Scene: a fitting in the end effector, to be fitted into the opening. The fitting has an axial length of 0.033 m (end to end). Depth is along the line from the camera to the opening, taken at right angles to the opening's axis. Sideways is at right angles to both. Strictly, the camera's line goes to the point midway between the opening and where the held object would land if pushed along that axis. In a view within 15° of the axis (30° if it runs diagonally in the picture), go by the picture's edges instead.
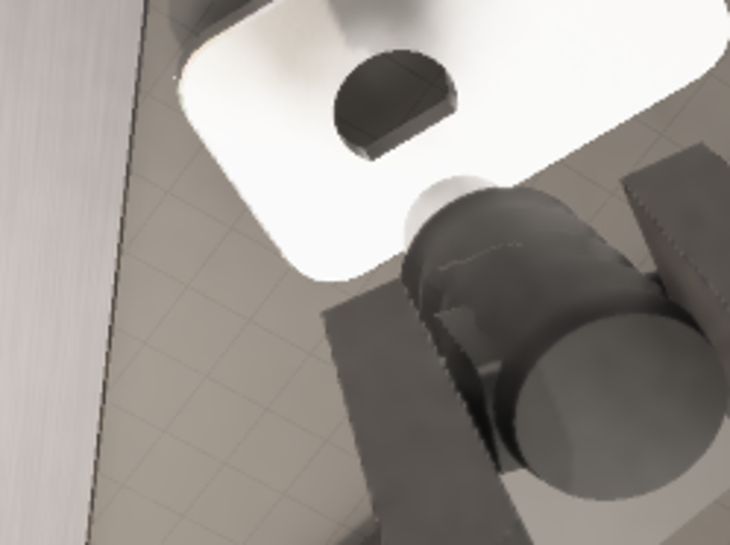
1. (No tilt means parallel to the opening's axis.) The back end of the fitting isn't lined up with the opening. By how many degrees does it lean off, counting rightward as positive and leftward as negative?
+6°
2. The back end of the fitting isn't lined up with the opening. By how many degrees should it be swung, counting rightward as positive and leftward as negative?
-6°
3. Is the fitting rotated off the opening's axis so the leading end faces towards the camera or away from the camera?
away
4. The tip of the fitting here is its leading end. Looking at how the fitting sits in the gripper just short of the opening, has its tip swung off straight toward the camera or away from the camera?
Its tip has swung 6° away from the camera.
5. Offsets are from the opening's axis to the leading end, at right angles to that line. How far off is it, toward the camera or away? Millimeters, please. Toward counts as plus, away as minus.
-8 mm
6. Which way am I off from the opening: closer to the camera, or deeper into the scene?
Deeper into the scene.
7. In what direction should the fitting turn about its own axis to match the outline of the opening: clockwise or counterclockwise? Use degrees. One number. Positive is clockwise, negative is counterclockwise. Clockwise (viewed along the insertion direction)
-19
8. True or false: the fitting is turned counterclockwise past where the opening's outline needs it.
False
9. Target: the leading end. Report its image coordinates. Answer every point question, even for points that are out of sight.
(458, 229)
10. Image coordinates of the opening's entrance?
(395, 108)
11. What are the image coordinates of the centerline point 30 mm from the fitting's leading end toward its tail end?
(603, 387)
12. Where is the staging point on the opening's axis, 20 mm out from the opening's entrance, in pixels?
(461, 207)
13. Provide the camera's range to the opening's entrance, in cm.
15.8 cm
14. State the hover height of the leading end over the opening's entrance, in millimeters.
11 mm
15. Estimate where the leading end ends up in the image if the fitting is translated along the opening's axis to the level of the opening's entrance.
(421, 172)
